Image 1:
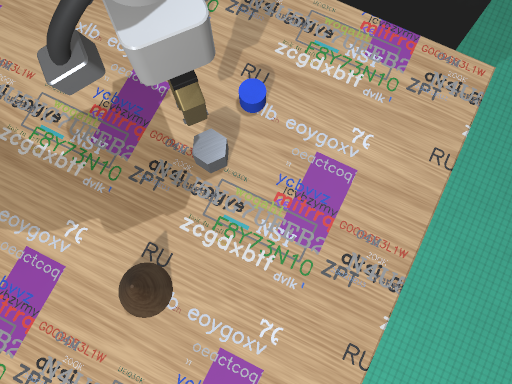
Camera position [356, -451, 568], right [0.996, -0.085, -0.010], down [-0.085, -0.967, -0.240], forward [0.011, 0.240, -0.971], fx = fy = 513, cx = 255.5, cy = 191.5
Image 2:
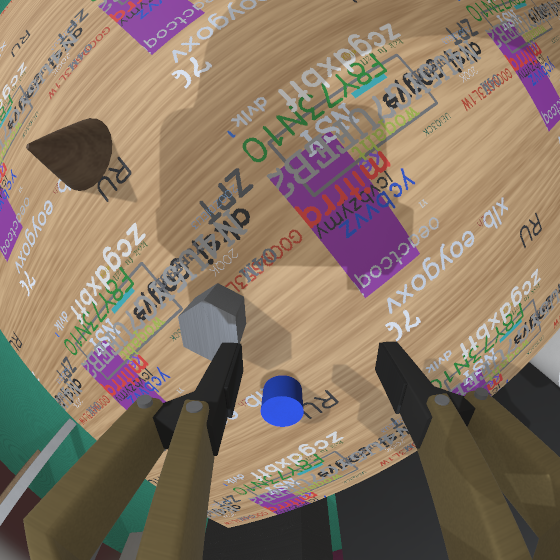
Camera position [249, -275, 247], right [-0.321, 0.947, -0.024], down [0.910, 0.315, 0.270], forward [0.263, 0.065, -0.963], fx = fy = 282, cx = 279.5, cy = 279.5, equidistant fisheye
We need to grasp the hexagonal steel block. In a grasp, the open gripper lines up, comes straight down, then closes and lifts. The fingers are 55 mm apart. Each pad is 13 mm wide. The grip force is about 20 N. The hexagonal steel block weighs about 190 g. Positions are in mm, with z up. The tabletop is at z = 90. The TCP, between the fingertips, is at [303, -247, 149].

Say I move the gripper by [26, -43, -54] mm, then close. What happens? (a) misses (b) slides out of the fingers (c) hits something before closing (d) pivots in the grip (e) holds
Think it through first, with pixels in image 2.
Open fingertips: [178, 323] and [266, 325]
Their height above the table: 5 mm
Way in: clear.
The fingers overlap it by 25 mm from their tips.
Width at the pads: 30 mm
Once gripped, the pads press on it head-on.
Weight: about 190 g
Center of mass: [214, 320], 8 mm horizontally from the middle of where it's gripped
The pads can hold that.
Answer: e
